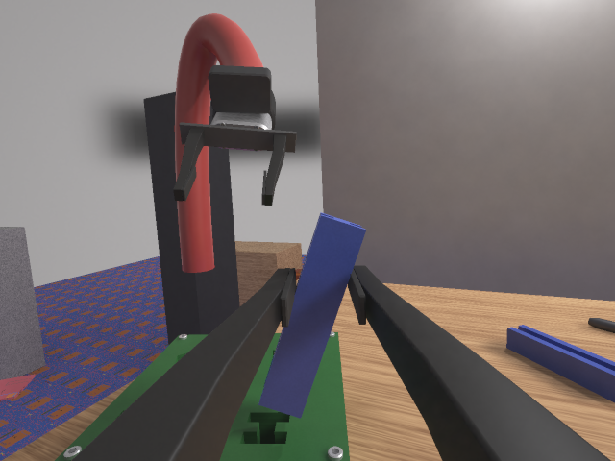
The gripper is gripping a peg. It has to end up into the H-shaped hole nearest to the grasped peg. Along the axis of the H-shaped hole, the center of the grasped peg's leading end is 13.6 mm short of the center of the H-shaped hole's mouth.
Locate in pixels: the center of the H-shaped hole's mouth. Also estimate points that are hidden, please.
(266, 426)
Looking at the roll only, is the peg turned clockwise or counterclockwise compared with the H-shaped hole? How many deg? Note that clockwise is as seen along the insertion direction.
Counterclockwise, 1.2°
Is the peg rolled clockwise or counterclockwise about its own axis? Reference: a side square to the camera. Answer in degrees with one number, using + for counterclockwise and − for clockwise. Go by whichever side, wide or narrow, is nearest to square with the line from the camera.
+5.5
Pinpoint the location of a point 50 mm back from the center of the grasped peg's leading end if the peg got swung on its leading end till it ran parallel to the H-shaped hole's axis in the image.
(275, 288)
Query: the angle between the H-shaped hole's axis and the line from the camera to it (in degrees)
52.5°
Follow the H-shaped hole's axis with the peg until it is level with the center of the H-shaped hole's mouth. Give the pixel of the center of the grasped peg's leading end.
(283, 426)
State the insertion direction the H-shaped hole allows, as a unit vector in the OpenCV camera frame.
[0.04, 0.99, 0.13]
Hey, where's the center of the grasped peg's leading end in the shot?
(282, 397)
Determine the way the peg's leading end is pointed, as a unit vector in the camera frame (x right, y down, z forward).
[-0.31, 0.94, 0.12]
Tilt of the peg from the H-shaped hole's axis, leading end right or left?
Left
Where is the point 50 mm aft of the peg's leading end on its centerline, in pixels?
(317, 294)
